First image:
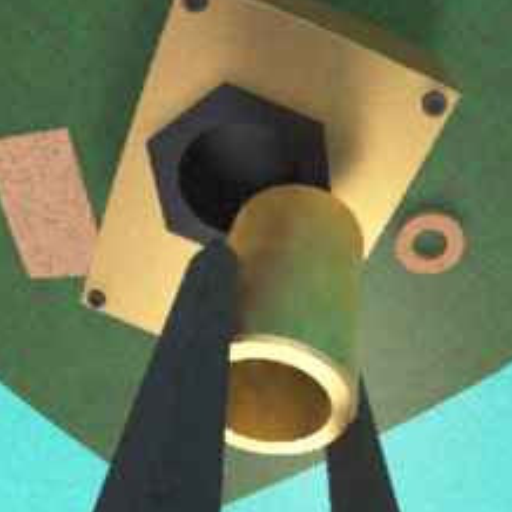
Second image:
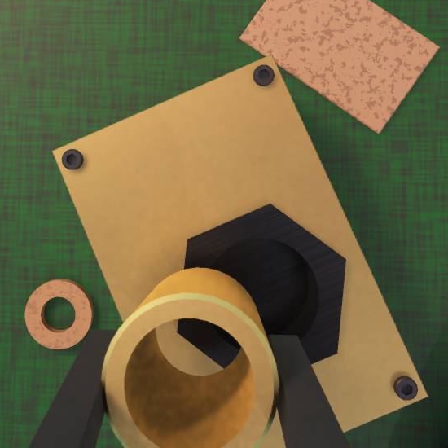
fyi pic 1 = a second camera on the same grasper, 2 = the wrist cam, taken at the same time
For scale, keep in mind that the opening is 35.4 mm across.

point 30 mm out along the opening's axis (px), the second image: (269, 318)
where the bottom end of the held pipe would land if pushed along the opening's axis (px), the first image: (301, 212)
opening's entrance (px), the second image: (261, 295)
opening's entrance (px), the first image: (239, 181)
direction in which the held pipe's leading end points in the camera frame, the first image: [0.14, -0.52, 0.84]

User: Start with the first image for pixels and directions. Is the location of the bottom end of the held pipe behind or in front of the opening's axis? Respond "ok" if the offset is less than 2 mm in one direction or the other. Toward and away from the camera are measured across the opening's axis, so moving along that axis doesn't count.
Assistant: behind
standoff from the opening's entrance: 16.3 mm
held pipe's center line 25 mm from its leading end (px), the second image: (195, 349)
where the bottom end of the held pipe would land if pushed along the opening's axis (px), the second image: (201, 316)

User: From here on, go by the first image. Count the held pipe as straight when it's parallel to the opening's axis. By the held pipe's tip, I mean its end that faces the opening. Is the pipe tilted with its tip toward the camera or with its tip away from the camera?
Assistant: It's tilted 2.9° with its tip toward the camera.
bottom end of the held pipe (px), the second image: (199, 329)
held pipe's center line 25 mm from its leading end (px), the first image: (285, 304)

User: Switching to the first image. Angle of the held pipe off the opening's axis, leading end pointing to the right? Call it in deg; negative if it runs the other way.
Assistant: 1.4

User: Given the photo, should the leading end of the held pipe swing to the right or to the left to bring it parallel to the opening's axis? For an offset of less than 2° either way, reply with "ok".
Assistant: ok
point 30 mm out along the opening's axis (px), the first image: (219, 237)
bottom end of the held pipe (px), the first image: (297, 243)
